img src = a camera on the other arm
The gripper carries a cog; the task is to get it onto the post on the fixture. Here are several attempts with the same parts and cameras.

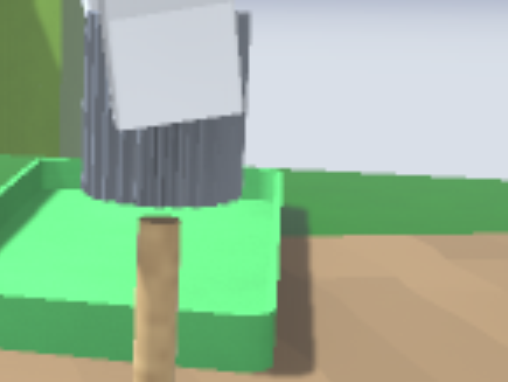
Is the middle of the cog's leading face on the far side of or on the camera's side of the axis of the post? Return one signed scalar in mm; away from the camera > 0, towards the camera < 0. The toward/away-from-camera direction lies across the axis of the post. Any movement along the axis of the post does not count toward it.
0

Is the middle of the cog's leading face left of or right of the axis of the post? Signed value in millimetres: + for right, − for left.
0

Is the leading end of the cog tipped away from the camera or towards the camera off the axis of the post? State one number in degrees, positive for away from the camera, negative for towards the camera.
0
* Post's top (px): x=159, y=219
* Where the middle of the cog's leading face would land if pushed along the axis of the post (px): x=159, y=219

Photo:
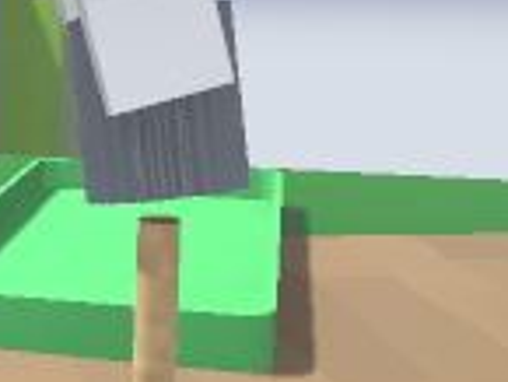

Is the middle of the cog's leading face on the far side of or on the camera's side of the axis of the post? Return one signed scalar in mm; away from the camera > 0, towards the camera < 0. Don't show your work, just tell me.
-4

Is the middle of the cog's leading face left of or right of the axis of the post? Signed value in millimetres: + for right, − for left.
1

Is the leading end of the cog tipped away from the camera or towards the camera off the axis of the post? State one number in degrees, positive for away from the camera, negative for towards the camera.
-8
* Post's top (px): x=159, y=219
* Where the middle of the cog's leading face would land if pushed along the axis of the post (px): x=166, y=226

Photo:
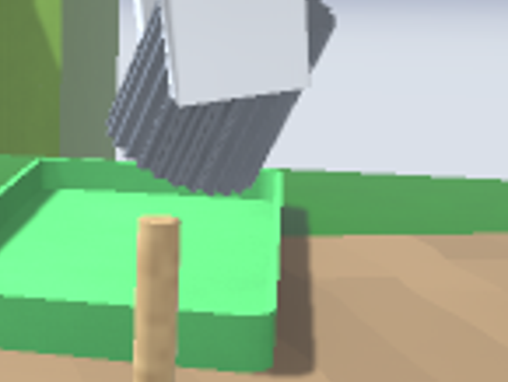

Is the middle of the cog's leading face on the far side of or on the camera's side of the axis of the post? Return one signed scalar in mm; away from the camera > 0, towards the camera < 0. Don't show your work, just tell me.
2

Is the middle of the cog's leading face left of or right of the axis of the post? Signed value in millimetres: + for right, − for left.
2

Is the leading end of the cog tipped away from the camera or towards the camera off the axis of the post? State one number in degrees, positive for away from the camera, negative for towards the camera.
20
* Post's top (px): x=159, y=219
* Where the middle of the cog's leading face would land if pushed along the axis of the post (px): x=178, y=217

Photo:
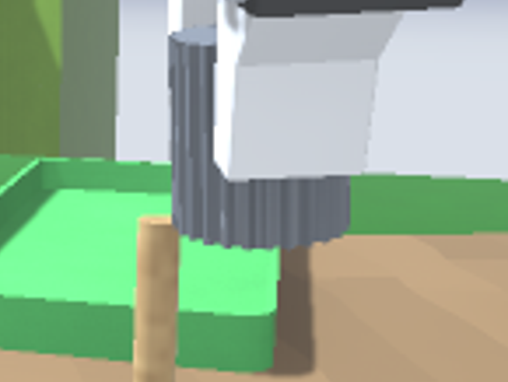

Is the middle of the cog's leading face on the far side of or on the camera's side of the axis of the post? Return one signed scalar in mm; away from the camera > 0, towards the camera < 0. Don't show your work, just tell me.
-10

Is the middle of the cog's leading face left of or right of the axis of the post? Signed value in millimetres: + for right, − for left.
12

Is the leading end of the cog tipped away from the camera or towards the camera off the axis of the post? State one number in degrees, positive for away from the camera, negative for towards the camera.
4
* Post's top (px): x=159, y=219
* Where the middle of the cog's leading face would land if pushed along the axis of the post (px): x=258, y=241

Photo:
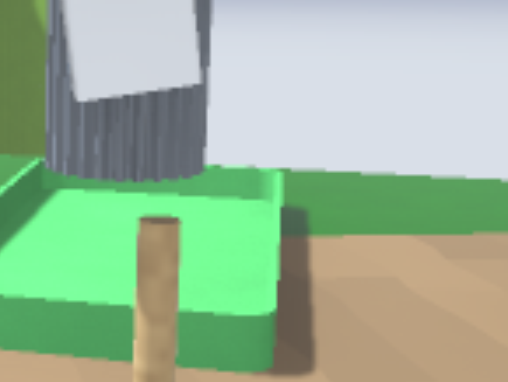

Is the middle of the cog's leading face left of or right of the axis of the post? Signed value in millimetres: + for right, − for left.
-5

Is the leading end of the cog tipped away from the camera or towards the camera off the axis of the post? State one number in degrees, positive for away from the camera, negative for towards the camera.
0
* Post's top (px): x=159, y=219
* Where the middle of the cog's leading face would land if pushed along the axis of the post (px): x=122, y=219
